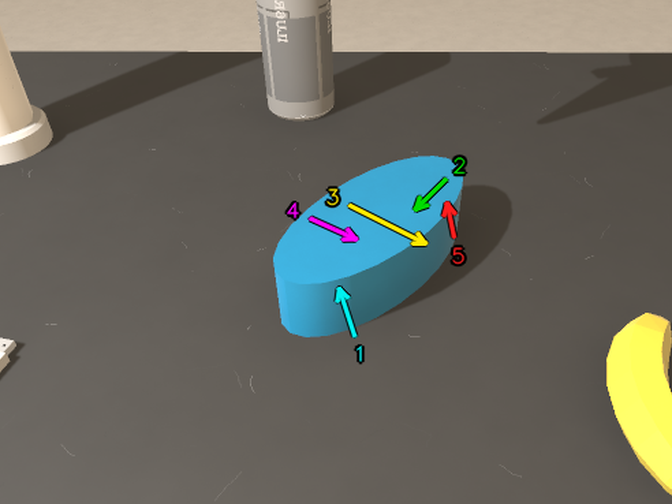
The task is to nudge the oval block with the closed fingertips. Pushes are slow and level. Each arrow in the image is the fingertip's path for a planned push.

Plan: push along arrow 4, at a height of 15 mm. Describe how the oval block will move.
It slides along with almost no turn.
